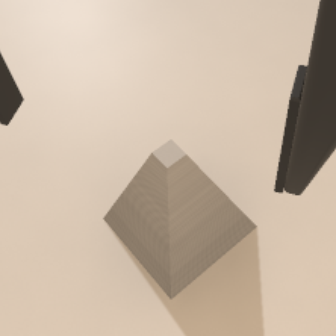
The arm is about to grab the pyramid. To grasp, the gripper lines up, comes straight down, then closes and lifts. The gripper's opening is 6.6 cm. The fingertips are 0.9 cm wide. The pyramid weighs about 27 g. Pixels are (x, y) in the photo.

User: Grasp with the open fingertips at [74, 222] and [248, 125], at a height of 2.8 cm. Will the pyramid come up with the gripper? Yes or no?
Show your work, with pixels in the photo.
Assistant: Way in: clear.
The fingers overlap it by 1.9 cm from their tips.
Width at the pads: 2.0 cm
Once gripped, the pads press on it about 20° from head-on.
Weight: about 27 g
Center of mass: [176, 205], 0.6 cm horizontally from the middle of where it's gripped
The pads can hold that.
Answer: Yes
